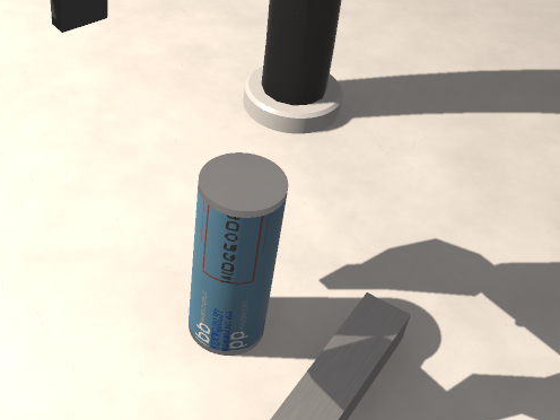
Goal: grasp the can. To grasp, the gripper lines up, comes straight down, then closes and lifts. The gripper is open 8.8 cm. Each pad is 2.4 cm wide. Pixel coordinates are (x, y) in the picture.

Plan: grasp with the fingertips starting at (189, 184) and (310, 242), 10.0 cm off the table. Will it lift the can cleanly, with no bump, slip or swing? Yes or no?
Yes
